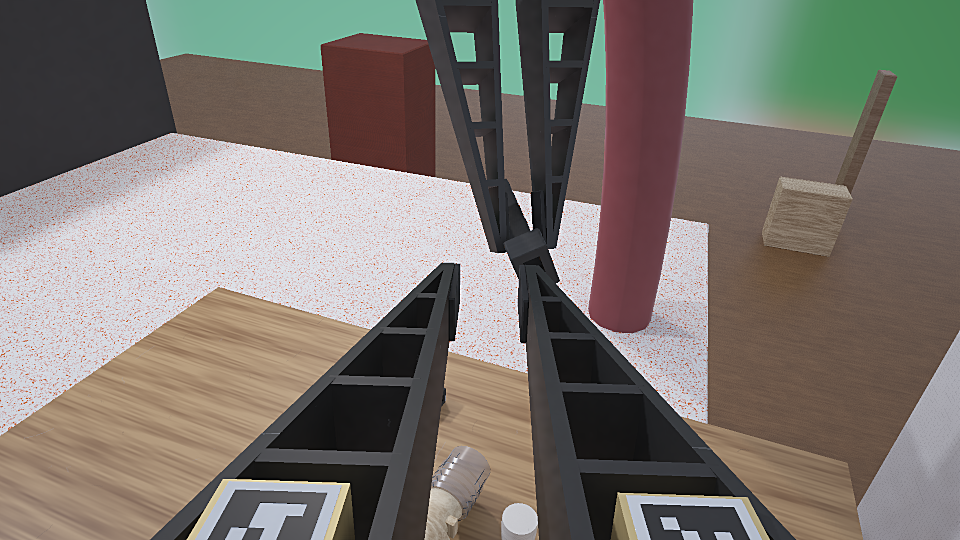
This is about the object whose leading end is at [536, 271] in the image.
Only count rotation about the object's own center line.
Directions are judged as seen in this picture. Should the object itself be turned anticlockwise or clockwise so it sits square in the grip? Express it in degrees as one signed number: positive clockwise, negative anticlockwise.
+25
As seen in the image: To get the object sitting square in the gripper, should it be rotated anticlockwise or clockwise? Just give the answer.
clockwise
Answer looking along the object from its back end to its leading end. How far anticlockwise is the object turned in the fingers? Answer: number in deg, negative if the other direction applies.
-25
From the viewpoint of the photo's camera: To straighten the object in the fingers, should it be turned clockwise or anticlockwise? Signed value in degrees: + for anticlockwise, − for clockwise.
-25
